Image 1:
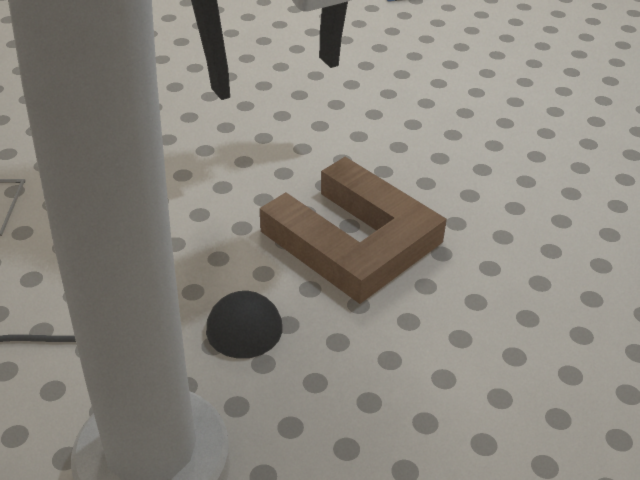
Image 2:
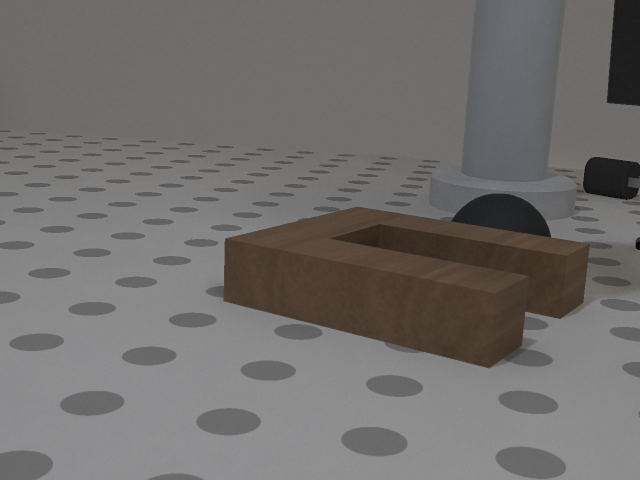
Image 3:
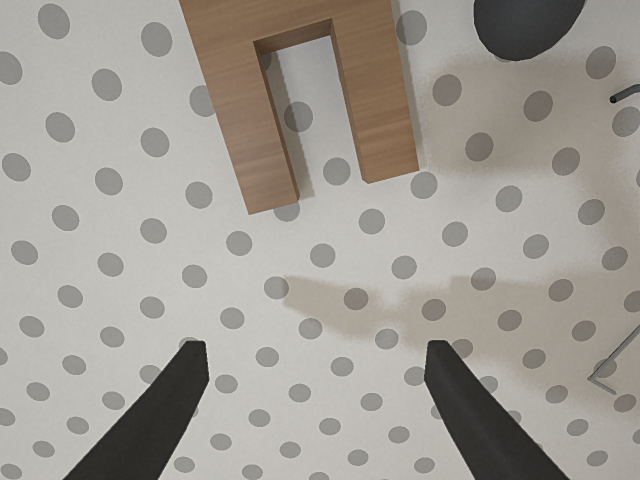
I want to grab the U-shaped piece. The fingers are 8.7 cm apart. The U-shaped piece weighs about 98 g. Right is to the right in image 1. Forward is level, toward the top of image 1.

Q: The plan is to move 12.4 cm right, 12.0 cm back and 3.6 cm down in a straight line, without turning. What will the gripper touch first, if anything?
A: Nothing
